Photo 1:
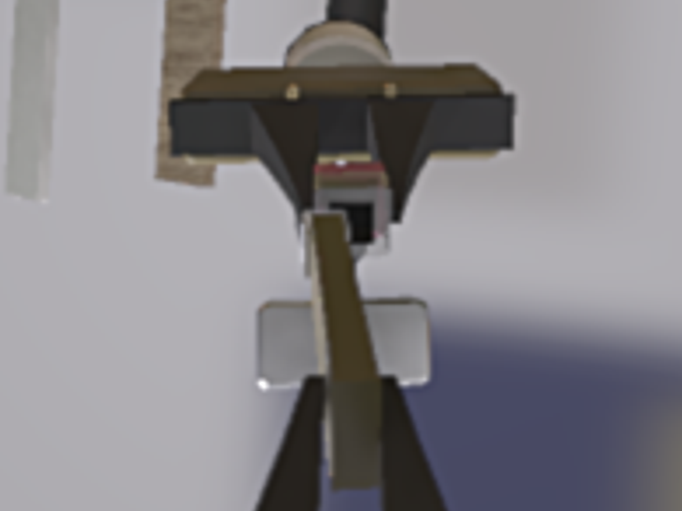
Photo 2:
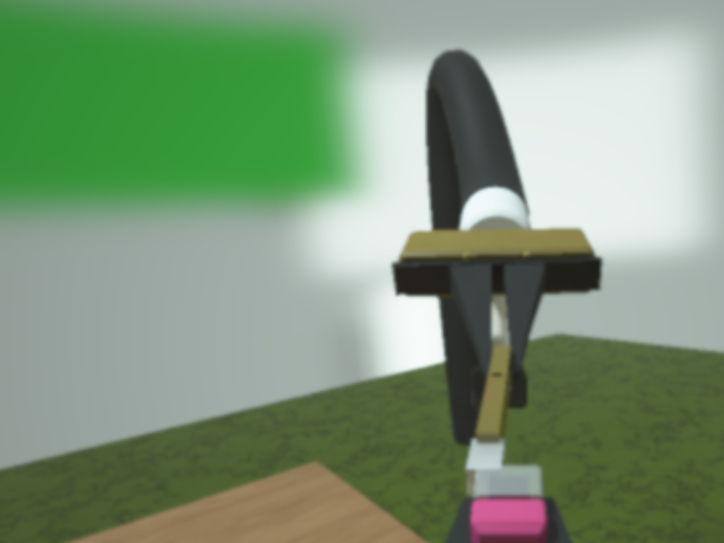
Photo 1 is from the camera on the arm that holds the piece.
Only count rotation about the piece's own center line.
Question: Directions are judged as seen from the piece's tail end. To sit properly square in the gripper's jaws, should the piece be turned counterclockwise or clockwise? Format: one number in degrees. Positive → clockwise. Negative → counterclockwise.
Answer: 0
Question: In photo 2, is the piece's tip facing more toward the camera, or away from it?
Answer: Toward
